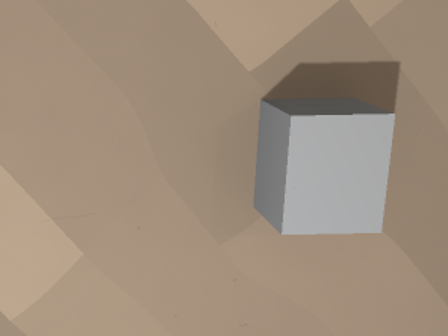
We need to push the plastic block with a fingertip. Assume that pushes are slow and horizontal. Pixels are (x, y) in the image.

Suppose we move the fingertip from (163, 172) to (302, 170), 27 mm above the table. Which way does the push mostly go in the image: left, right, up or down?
right

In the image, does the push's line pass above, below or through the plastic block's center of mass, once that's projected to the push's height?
Through it

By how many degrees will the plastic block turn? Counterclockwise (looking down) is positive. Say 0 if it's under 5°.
0
